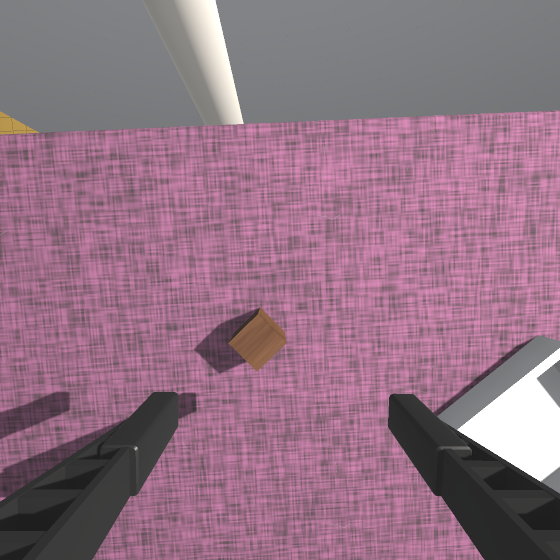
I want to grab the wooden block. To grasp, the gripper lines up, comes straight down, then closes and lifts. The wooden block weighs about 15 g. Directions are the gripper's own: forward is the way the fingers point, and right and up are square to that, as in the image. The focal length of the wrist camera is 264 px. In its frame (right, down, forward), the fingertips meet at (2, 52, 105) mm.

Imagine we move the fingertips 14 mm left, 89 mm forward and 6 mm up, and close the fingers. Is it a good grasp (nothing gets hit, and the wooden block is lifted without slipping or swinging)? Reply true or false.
true
